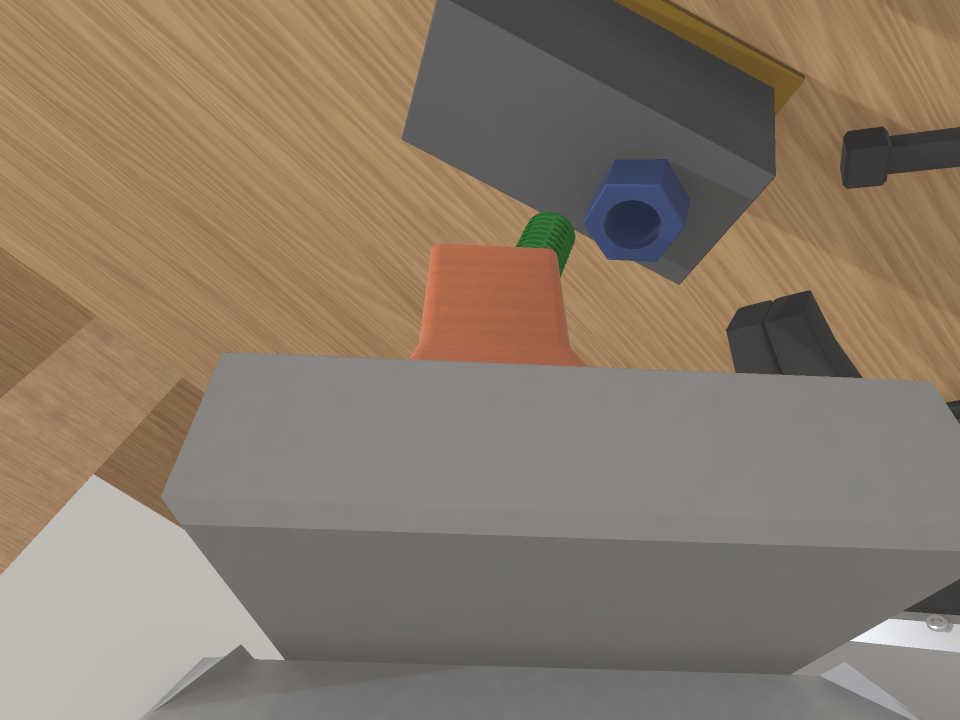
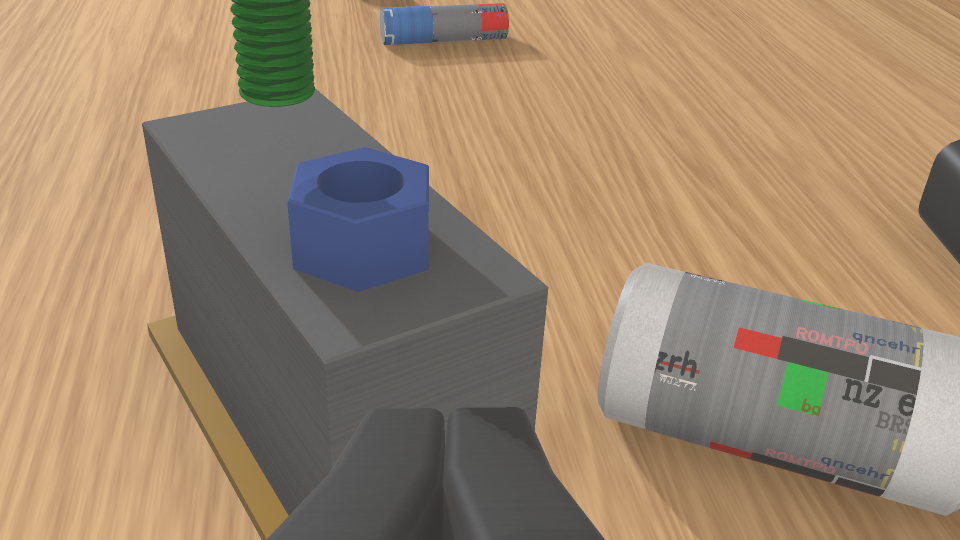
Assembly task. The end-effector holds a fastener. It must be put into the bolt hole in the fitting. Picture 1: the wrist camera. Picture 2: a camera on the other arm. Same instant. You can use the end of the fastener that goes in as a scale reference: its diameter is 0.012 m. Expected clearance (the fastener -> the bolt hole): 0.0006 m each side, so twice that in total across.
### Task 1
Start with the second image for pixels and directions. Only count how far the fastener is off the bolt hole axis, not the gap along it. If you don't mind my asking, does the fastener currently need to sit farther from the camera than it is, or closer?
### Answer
closer

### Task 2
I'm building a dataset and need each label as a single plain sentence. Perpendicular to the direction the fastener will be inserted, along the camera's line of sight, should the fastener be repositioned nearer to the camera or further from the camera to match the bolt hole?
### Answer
It should be repositioned nearer to the camera.

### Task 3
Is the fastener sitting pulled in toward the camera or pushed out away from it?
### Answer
Pushed out away from the camera, 13 mm.

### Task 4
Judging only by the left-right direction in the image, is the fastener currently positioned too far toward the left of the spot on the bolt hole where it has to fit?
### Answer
Yes

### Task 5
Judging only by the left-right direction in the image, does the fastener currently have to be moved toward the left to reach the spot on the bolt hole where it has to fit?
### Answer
No

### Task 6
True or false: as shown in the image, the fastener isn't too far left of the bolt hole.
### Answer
False
